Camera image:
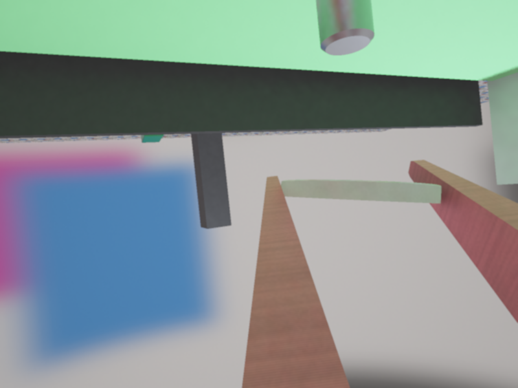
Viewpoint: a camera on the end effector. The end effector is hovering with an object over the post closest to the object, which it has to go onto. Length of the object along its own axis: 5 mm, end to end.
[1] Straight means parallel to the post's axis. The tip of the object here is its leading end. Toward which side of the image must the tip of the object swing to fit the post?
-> Left
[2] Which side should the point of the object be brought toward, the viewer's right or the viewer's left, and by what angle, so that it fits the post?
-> The viewer's left, 8°
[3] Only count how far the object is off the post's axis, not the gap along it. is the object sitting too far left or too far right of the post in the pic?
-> too far left
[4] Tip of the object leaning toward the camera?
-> No
